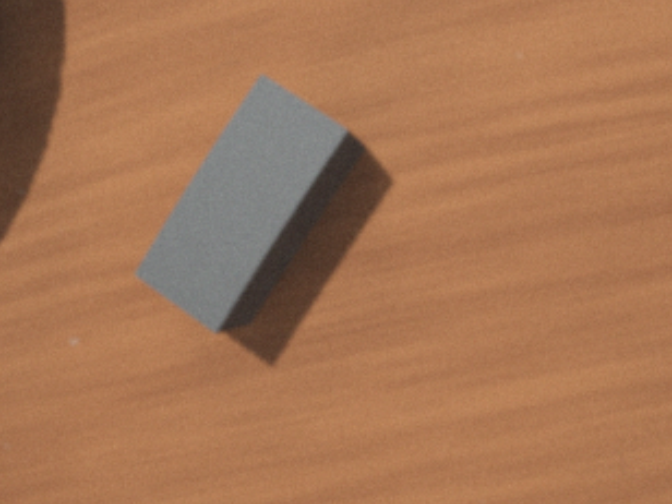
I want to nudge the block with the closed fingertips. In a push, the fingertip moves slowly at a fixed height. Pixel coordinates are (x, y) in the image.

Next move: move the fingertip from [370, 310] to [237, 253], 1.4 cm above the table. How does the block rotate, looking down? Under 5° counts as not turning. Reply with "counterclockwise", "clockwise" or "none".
clockwise
